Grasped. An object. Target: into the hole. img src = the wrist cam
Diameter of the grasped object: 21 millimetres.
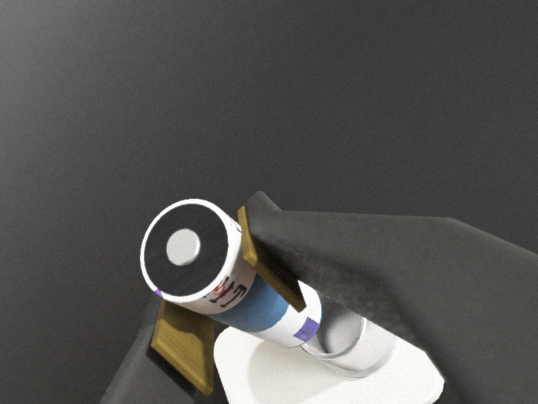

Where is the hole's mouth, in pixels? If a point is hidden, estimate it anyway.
x=326, y=317
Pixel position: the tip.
x=287, y=311
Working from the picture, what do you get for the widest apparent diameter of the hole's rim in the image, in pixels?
69 px
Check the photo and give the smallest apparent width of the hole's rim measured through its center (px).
63 px
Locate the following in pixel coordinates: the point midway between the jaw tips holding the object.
x=225, y=263
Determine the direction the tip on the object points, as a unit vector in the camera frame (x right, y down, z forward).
[0.43, 0.44, 0.79]
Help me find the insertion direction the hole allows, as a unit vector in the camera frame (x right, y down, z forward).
[0.59, 0.45, 0.67]
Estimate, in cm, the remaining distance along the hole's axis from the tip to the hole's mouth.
1.9 cm
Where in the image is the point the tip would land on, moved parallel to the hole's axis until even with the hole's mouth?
x=315, y=324
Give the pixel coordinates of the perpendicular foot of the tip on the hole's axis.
x=300, y=303
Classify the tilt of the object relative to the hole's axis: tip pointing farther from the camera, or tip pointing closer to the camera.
Farther
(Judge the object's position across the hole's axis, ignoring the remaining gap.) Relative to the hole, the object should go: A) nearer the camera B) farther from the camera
A
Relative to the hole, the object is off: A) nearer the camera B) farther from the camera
B
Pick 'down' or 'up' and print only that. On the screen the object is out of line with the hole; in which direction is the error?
down
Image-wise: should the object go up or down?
Up
